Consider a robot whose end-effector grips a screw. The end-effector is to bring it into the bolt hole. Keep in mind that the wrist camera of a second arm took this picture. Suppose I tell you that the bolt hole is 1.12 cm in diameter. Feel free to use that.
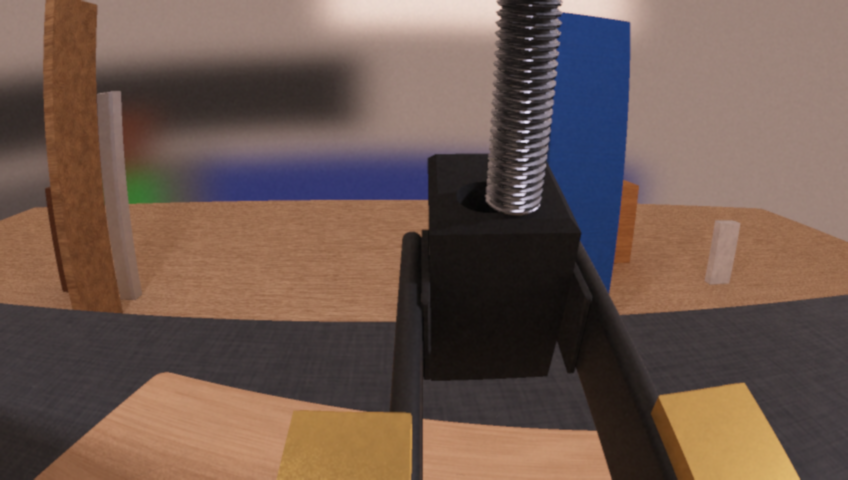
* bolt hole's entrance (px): (487, 196)
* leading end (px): (513, 201)
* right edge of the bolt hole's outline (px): (517, 199)
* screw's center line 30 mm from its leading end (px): (528, 30)
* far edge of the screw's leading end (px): (513, 187)
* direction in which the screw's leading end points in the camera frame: [0.01, 0.80, 0.60]
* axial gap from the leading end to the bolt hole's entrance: 0.4 mm
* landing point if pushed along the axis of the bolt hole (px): (512, 203)
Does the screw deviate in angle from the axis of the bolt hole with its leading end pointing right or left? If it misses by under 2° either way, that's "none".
none
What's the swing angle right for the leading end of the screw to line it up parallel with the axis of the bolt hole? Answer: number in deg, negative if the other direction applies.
1
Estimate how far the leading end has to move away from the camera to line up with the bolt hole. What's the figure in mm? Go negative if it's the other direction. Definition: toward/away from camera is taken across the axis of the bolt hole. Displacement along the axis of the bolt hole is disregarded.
1.6
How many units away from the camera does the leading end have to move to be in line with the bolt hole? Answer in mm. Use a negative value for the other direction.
1.6
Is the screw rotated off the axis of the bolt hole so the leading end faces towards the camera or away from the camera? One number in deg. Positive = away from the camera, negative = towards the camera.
1
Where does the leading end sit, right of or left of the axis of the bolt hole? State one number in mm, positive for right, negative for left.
4.7
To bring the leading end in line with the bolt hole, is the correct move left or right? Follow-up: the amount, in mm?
left, 4.7 mm
